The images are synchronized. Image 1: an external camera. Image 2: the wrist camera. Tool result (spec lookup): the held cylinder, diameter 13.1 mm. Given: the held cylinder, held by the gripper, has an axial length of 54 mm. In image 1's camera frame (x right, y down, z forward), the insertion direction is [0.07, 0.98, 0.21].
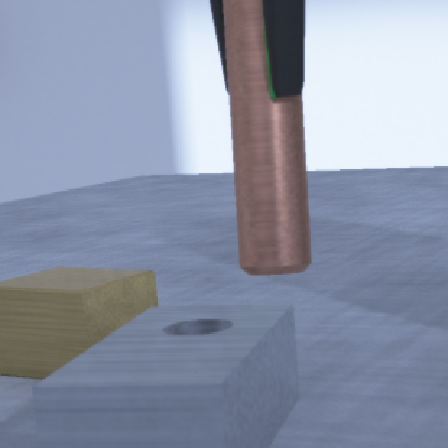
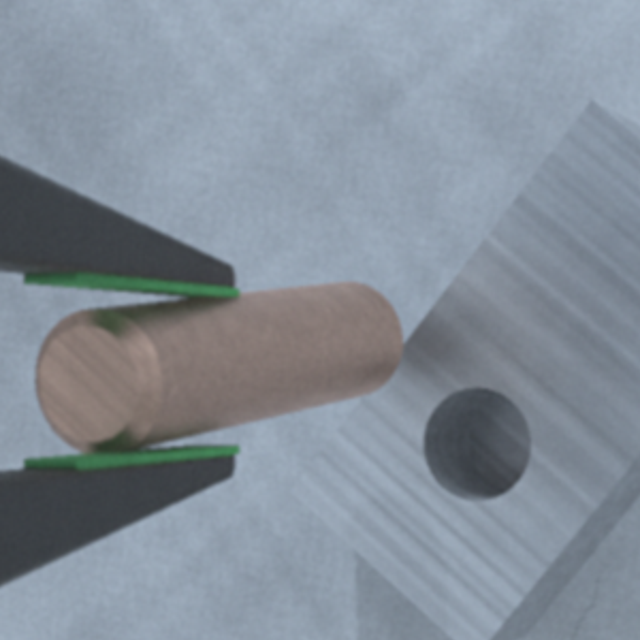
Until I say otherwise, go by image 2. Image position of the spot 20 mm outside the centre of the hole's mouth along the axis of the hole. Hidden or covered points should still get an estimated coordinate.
[416, 451]
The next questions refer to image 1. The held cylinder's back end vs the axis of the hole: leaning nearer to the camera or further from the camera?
further
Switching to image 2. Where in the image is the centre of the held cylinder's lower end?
[355, 338]
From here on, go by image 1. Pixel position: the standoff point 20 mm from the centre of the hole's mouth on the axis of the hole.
[188, 220]
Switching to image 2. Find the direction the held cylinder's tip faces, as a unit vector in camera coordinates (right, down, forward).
[0.34, -0.09, 0.94]
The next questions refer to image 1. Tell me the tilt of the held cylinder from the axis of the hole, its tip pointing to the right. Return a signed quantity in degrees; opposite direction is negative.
-1.0
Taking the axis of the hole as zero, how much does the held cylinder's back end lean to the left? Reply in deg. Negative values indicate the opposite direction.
-1.0
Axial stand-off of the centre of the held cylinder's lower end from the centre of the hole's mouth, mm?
10 mm
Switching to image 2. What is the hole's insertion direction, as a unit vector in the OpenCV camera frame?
[0.29, 0.00, 0.96]
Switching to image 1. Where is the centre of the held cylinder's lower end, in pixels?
[276, 272]
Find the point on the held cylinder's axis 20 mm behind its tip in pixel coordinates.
[269, 160]
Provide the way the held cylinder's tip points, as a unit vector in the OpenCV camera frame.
[0.06, 0.99, 0.11]
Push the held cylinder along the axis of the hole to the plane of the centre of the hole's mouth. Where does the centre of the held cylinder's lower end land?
[280, 327]
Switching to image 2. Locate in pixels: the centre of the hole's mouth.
[476, 444]
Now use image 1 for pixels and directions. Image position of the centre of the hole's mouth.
[197, 327]
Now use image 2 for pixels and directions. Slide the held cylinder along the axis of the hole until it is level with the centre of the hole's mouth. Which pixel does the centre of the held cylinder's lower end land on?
[388, 339]
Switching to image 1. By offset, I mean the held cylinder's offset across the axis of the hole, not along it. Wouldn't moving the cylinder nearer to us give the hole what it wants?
No
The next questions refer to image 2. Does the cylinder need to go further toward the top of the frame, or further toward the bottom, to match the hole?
Further toward the bottom
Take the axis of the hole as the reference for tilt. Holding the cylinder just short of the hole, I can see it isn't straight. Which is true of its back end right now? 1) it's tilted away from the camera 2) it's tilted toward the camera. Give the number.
1
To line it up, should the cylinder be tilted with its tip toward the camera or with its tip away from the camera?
Tilt it 3.6° with its tip away from the camera.
